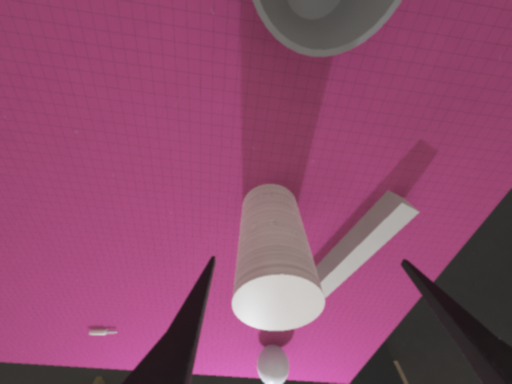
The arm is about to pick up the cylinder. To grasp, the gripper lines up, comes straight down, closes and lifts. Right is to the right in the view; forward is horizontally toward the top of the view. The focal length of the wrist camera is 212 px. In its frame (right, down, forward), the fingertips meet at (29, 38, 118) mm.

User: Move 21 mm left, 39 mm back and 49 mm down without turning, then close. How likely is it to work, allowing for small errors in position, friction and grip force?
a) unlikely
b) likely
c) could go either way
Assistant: b

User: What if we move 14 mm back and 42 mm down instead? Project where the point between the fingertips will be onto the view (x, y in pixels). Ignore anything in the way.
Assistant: (294, 231)

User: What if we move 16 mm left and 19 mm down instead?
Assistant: (277, 236)

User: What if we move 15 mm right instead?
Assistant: (335, 260)

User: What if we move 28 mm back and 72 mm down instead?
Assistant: (288, 220)

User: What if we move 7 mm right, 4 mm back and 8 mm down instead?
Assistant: (316, 253)

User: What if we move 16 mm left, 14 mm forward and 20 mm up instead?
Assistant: (286, 271)

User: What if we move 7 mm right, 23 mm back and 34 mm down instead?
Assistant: (304, 246)

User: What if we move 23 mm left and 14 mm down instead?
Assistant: (266, 242)
